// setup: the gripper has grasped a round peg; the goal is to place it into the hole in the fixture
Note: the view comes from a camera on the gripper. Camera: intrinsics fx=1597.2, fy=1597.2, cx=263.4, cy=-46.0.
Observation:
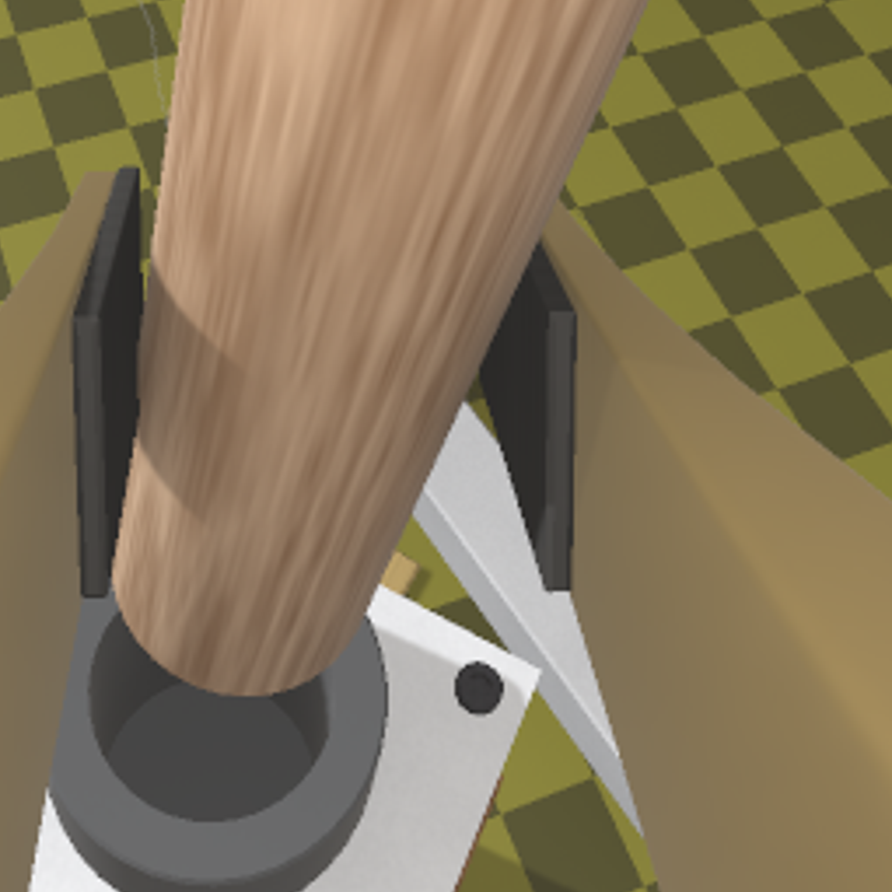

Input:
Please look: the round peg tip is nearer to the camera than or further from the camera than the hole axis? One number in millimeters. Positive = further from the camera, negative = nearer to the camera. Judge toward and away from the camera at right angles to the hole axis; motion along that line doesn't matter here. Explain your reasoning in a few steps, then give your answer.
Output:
Leading end at (242, 557), hole at (212, 686)
Gap along the axis ≈ 31.9 mm
Pushed straight in, it lands at (234, 687)
Its miss has a component of 0.7 px further from the camera
Scale that way ≈ 10.02 px/mm
Offset = 0.7 / 10.02 = 0.1 mm
Answer: 0.1
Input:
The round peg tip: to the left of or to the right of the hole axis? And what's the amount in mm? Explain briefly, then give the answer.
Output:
Leading end at (242, 557), hole at (212, 686)
Gap along the axis ≈ 31.9 mm
Pushed straight in, it lands at (234, 687)
Its miss has a component of 22.2 px to the right
Scale that way ≈ 9.65 px/mm
Offset = 22.2 / 9.65 = 2.3 mm
Answer: right, 2.3 mm
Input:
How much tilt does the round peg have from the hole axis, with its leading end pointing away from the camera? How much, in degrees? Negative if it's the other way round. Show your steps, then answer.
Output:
If it were straight, the round peg would be seen about 23° from end-on
It's seen about 23° from end-on
Its upper end leans 23 - 23 = 0°
Answer: 0
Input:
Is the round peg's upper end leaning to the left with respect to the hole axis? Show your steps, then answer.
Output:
Leading end at (242, 557)
50 mm back along its center line: (328, 260)
If it were straight, that would be at (261, 243)
The difference has a component of 67.3 px to the right
At about 15.02 px/mm, that's 67.3 / 15.02 = 4.5 mm
Its upper end leans asin(4.5 / 50) = 5° that way, so its leading end points to the left
Answer: no
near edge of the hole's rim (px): (205, 822)
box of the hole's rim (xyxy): [88, 565, 335, 821]
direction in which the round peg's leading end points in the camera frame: [-0.12, 0.67, 0.73]
